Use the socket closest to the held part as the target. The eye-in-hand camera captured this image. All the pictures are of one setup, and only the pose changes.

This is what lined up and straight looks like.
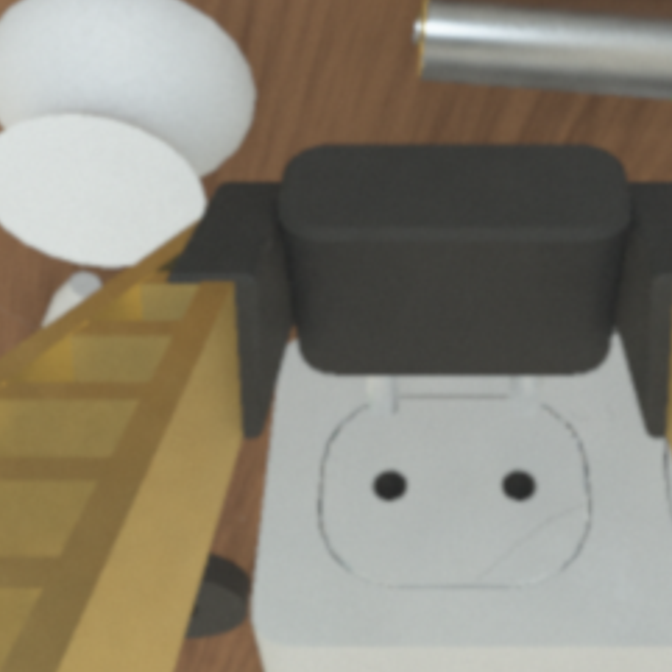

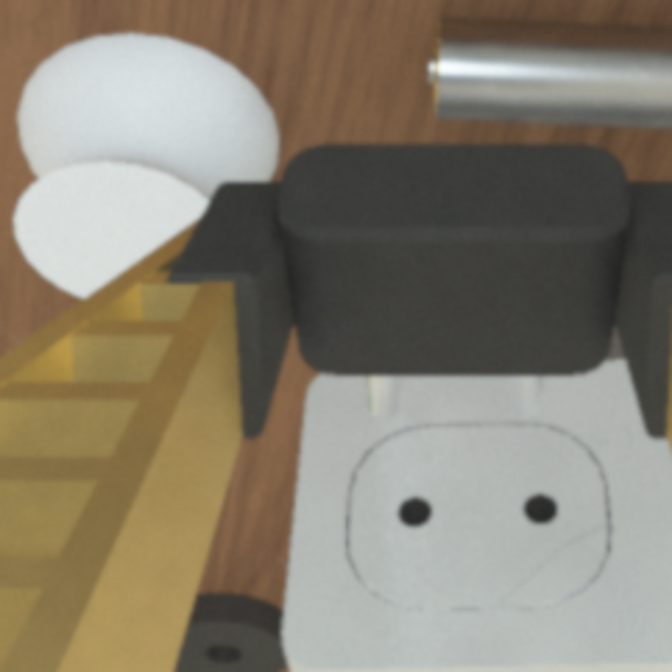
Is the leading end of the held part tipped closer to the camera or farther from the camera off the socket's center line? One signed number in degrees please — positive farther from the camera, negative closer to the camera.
2
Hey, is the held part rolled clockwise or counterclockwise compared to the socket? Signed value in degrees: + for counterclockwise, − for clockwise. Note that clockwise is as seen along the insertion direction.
0
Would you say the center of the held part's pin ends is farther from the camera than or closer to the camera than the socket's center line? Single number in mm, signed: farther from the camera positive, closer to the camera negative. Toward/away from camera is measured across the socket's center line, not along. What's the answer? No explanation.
-0.7
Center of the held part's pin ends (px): (454, 406)
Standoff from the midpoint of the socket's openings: 27.7 mm

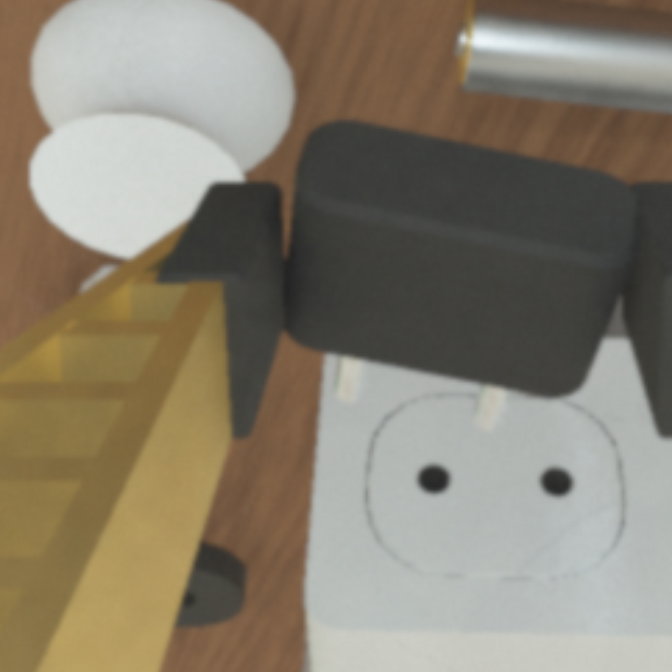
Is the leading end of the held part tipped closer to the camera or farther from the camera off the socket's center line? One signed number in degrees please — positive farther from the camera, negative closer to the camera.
-1
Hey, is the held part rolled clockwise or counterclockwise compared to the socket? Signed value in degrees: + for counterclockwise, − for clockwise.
-7
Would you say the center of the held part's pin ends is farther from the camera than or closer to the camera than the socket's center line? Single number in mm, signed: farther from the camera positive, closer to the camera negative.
-6.2
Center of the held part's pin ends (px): (418, 404)
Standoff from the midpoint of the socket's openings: 28.1 mm
